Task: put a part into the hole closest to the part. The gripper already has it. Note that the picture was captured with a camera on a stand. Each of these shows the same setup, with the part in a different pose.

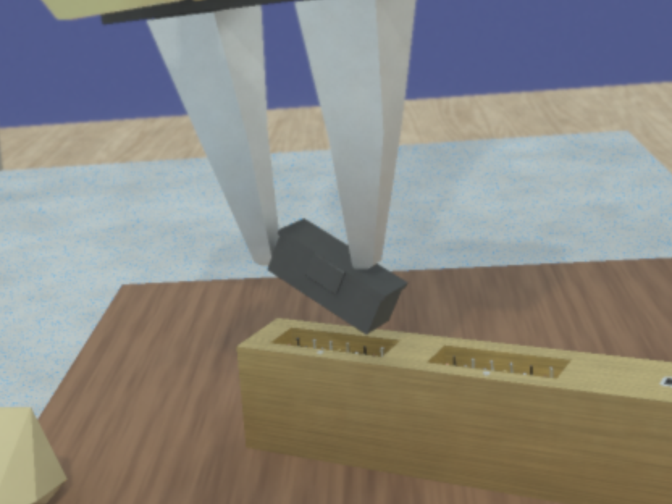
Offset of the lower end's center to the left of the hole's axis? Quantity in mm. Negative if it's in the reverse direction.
1.3
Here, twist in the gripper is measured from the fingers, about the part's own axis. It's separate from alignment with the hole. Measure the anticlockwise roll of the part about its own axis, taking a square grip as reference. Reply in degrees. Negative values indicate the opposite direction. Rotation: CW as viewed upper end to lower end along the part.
1
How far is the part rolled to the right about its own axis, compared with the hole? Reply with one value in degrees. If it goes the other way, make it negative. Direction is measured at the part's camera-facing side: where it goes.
-5
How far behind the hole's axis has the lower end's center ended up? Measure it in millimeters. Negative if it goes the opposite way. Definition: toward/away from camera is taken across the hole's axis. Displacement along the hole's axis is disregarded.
-2.4
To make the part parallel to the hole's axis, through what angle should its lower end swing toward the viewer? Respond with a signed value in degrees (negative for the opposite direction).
13
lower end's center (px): (327,295)
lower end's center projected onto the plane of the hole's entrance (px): (330,344)

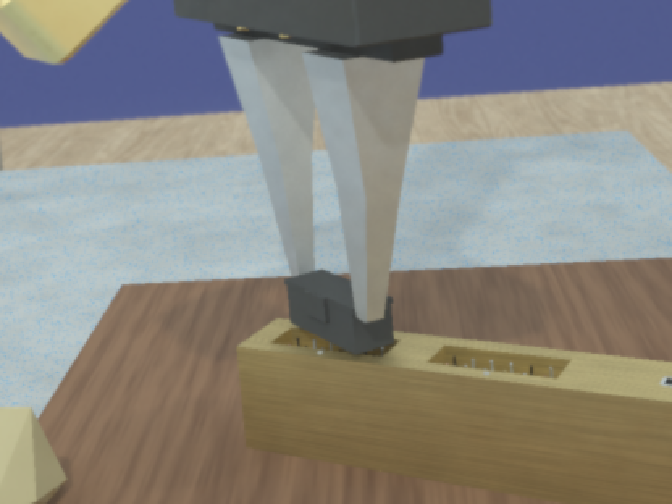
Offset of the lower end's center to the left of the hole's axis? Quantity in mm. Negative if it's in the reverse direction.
-2.0
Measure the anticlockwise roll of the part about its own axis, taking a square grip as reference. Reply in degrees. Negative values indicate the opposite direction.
7
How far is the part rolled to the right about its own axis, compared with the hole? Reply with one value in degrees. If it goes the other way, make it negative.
-31
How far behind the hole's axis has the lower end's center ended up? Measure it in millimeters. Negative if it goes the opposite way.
3.7
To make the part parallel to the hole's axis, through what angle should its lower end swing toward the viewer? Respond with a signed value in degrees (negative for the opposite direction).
0
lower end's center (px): (340,333)
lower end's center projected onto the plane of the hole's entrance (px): (340,337)

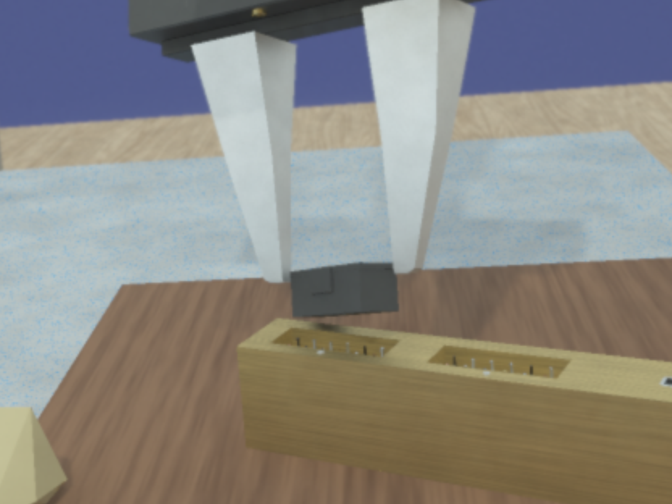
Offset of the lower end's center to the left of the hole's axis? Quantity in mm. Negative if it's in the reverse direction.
-3.6
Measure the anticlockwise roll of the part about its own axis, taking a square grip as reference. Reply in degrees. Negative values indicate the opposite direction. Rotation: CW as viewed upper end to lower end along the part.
-24
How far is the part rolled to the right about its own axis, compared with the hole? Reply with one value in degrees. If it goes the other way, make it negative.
-28
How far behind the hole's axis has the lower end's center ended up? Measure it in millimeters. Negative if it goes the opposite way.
4.8
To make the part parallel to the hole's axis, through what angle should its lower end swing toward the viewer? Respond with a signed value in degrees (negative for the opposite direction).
-21
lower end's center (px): (344,314)
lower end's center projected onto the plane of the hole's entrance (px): (345,335)

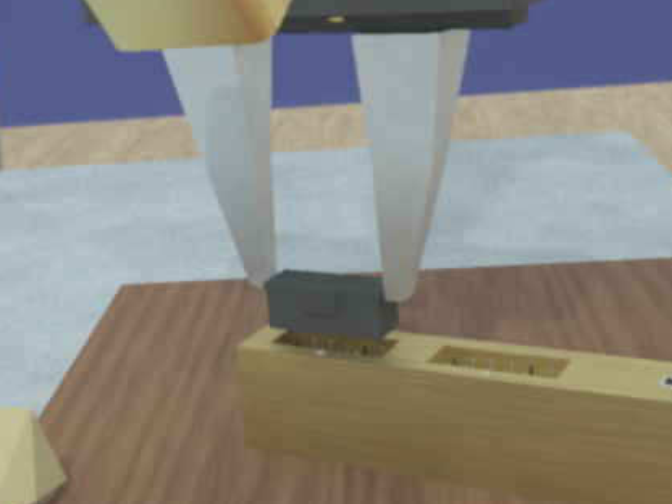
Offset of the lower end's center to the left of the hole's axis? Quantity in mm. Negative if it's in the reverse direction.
0.0
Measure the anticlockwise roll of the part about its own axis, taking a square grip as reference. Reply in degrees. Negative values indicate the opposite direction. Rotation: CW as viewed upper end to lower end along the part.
0
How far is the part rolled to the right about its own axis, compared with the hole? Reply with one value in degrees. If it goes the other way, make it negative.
0
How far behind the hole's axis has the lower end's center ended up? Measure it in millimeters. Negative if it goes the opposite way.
0.0
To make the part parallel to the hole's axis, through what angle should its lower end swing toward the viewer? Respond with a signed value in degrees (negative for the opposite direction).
0
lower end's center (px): (333,326)
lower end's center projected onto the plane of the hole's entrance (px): (334,341)

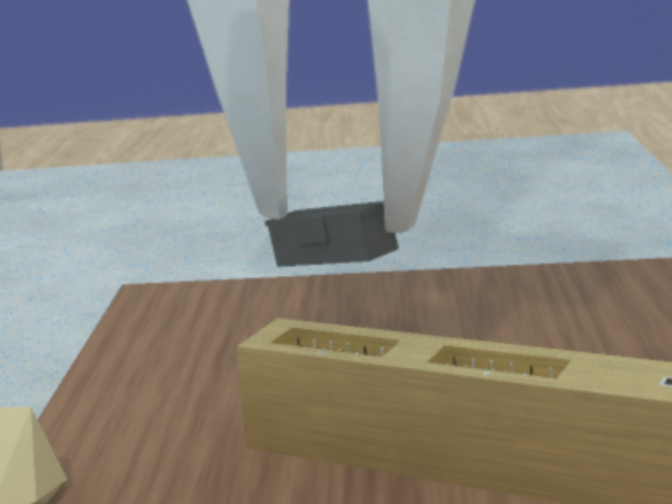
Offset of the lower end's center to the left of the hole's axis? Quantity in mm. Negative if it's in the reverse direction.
-2.6
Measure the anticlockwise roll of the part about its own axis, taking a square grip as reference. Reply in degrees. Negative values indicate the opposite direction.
-15
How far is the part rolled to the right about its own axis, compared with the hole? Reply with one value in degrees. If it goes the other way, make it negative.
-14
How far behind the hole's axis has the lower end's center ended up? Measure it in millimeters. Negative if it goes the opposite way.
-5.3
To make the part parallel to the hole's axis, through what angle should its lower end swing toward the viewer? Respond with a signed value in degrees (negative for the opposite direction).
-8
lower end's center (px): (336,258)
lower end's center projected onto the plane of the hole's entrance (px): (343,347)
